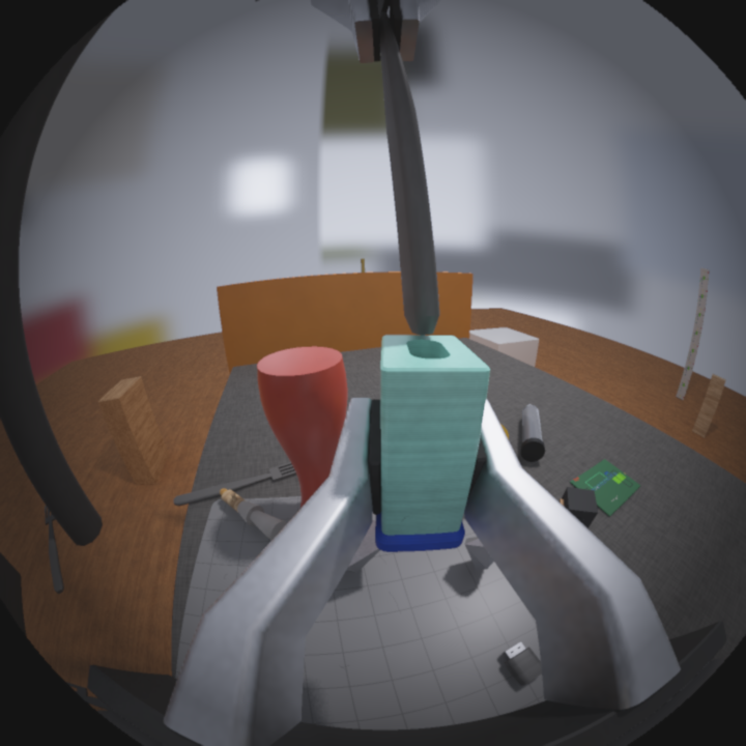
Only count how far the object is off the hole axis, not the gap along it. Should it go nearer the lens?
Yes

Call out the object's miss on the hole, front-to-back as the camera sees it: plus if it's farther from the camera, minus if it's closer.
+11 mm

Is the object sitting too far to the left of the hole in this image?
Yes

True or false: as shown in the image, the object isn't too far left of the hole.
False

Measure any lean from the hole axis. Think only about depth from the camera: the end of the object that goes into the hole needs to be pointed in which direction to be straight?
Away from the camera

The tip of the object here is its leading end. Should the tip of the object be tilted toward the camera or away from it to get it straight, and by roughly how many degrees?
Away from the camera, 4°

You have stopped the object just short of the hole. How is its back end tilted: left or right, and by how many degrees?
Left, 5°
